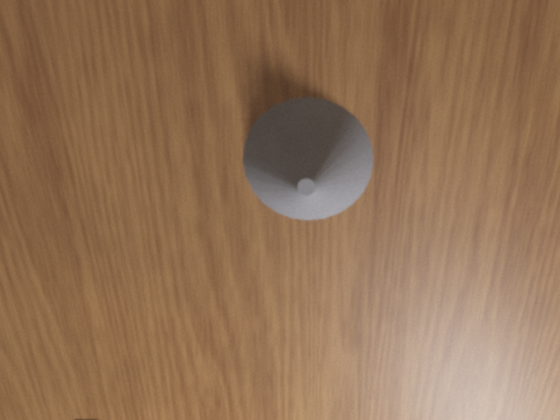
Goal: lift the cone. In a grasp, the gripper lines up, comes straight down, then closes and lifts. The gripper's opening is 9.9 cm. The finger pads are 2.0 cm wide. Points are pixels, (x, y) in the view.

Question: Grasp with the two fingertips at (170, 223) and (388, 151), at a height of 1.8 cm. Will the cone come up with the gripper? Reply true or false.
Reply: false
